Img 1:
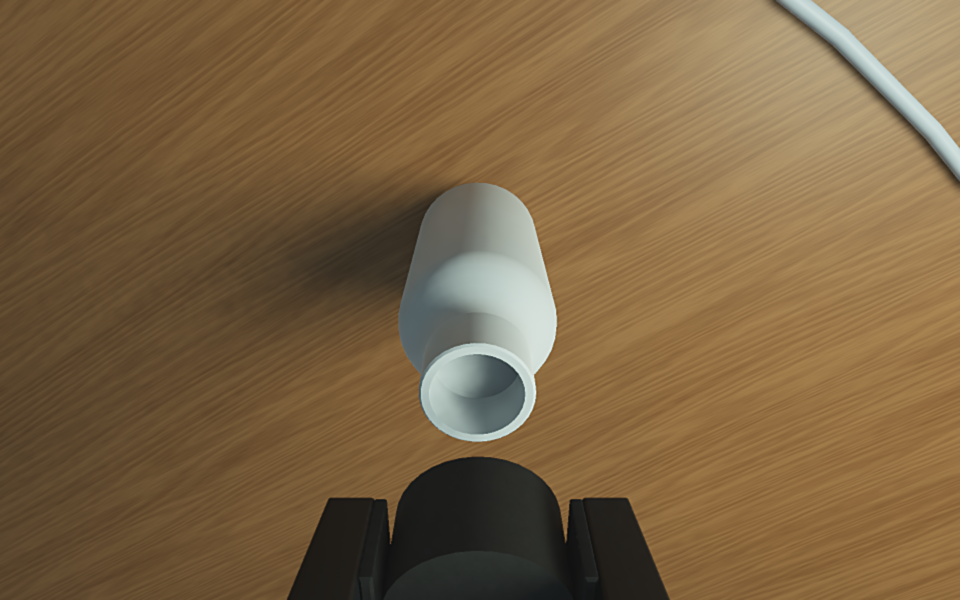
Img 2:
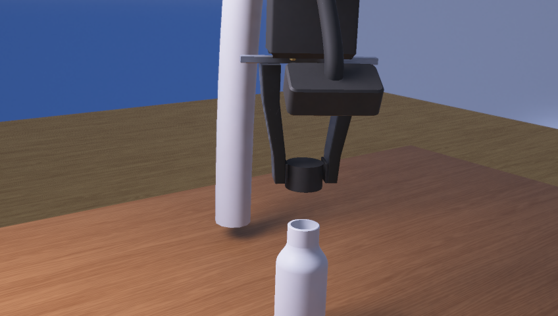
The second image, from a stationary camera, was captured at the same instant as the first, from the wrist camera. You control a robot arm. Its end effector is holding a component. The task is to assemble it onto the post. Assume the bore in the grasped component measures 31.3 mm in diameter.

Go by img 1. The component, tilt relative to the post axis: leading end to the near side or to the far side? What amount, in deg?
0 degrees
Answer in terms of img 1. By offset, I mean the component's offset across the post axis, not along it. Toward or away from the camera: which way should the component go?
Toward the camera
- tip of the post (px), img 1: (477, 395)
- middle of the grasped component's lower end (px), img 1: (478, 520)
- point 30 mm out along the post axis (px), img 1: (477, 477)
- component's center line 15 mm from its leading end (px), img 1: (478, 581)
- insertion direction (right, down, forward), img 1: [0.00, -0.43, 0.90]
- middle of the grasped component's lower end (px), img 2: (303, 186)
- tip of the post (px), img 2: (303, 224)
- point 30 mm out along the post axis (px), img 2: (305, 193)
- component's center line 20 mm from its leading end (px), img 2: (304, 166)
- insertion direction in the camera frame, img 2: [-0.03, 0.96, 0.27]
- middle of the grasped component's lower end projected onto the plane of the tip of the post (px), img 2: (302, 221)
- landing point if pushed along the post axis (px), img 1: (478, 421)
